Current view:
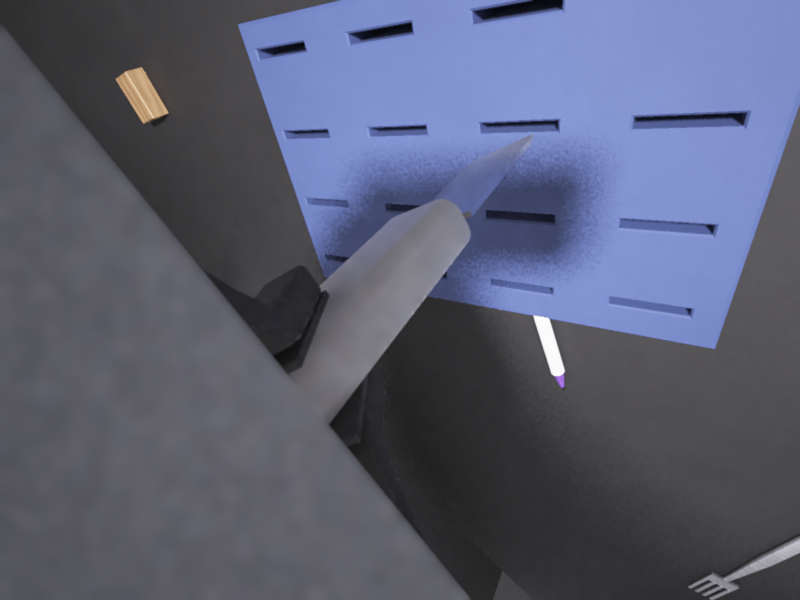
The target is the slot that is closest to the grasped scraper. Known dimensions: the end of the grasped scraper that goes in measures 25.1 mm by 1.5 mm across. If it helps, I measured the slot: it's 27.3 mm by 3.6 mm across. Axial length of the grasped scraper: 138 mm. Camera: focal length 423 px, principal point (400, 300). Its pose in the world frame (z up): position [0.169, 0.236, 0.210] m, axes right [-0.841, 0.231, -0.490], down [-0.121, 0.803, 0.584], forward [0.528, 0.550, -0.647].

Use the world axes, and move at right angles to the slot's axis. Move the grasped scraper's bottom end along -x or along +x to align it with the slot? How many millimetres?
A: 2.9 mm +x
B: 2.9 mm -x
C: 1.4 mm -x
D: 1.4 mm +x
B

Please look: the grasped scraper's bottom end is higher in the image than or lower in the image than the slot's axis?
lower

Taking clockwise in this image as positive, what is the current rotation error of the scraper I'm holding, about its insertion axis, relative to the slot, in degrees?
-23°

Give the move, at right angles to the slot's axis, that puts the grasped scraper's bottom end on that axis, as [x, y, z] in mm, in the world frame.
[-2.9, -4.5, 0.0]

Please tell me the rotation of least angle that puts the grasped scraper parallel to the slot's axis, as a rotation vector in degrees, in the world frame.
[1, 0, 0]

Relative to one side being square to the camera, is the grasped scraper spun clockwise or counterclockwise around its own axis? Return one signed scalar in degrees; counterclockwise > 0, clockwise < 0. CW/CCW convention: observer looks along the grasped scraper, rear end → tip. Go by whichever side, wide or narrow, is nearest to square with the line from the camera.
-22

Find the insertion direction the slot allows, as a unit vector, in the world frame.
[0.00, 0.00, -1.00]

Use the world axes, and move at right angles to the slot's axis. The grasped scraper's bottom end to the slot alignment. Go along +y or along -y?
-y

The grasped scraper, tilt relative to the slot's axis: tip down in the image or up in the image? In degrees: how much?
up, 1 degree

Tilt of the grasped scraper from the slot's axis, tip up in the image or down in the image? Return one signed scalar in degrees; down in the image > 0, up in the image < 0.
-1

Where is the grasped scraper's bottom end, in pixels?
(504, 147)

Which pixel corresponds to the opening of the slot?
(516, 127)

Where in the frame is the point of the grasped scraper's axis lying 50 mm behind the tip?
(442, 215)

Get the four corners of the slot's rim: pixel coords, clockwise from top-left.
(479, 123), (558, 120), (557, 132), (479, 134)

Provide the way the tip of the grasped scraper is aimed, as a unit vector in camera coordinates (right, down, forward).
[0.49, -0.59, 0.64]

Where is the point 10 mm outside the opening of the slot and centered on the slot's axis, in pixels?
(507, 137)

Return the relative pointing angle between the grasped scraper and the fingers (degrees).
34 degrees

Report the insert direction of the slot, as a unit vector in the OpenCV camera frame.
[0.49, -0.58, 0.65]

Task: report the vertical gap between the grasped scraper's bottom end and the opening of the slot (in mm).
6.2 mm

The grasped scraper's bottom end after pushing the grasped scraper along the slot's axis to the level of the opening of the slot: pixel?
(509, 141)
